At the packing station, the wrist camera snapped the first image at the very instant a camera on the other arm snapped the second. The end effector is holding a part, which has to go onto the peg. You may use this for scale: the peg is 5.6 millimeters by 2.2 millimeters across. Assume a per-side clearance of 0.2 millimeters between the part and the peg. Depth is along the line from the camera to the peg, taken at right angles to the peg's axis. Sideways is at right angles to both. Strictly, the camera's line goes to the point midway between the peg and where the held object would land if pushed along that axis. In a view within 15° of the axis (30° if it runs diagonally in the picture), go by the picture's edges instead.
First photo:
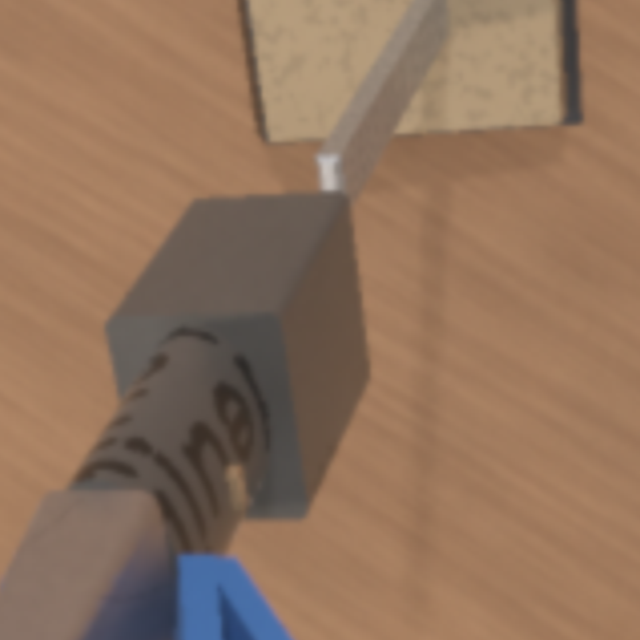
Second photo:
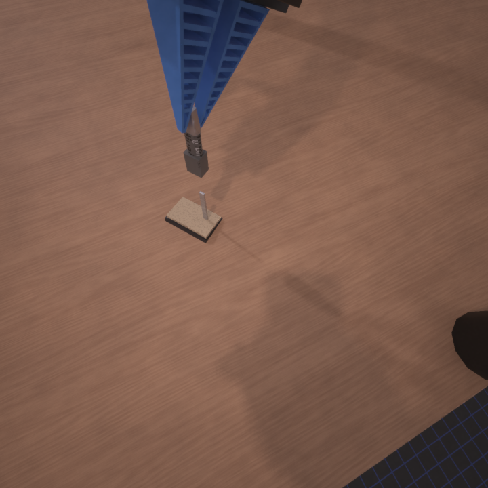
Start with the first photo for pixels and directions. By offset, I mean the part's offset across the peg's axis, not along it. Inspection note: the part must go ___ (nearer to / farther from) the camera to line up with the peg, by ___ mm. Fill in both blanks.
Farther from, 4 mm

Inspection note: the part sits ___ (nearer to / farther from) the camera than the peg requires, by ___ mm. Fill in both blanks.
Nearer to, 4 mm

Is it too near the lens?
Yes

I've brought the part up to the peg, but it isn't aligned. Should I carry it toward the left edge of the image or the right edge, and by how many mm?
The left edge, 1 mm

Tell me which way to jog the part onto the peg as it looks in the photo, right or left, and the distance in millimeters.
Left, 1 millimeter

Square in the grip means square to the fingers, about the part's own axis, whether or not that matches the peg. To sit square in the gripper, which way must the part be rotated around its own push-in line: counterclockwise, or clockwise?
It must be rotated clockwise, by 13 degrees.

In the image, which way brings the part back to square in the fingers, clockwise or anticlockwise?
clockwise

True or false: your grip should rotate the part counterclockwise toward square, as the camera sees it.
False
